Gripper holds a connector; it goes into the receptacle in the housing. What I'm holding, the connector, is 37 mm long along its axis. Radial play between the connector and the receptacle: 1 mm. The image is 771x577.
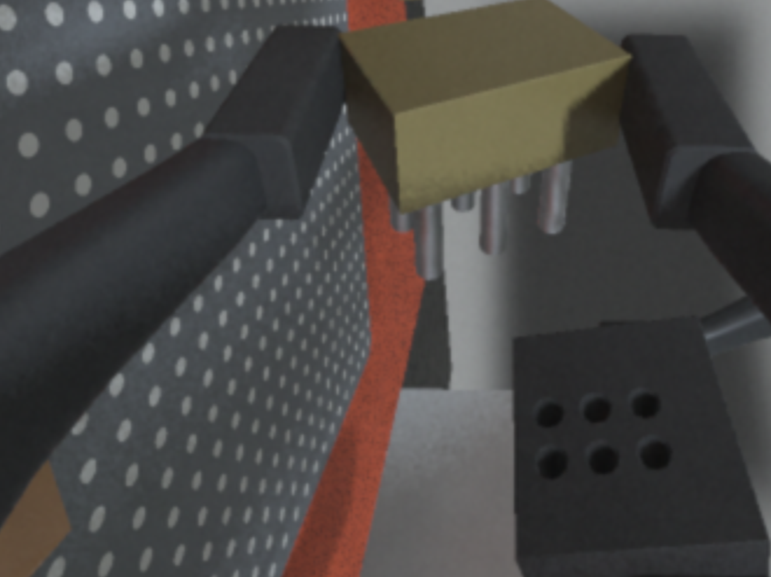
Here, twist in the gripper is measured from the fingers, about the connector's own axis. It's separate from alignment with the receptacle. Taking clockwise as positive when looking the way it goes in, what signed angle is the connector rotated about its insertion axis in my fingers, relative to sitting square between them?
-28°

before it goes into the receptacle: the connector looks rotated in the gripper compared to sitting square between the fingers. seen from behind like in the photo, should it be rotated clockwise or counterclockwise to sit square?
clockwise

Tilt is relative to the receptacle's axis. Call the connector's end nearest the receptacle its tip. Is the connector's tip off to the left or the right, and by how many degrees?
The left, 14°

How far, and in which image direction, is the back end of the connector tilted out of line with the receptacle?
14° to the right

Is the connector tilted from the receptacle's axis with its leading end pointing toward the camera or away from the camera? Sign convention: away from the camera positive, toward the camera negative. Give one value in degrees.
3

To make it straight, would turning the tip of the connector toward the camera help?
Yes

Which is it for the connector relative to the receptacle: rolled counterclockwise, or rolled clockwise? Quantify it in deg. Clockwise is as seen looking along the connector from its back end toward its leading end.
counterclockwise, 29°

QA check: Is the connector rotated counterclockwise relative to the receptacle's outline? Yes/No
Yes

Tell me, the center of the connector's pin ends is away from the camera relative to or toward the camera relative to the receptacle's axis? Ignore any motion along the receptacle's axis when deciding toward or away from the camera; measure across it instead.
away

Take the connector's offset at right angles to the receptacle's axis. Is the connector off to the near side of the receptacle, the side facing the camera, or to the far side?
far

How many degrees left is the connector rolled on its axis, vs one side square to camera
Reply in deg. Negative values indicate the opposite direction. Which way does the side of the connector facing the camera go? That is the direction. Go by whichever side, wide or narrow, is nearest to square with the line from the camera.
-28

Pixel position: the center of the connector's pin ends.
(477, 223)

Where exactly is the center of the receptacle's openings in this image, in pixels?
(598, 431)

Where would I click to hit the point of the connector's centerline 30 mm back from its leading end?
(481, 82)

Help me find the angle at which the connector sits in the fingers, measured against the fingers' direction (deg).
90°

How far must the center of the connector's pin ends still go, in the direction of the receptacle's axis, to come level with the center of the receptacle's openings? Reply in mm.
72.6 mm

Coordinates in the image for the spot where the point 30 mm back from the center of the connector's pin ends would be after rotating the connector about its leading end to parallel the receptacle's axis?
(433, 86)

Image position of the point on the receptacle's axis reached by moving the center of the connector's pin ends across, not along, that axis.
(547, 213)

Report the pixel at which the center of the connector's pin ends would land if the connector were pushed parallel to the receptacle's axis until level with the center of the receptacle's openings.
(545, 436)
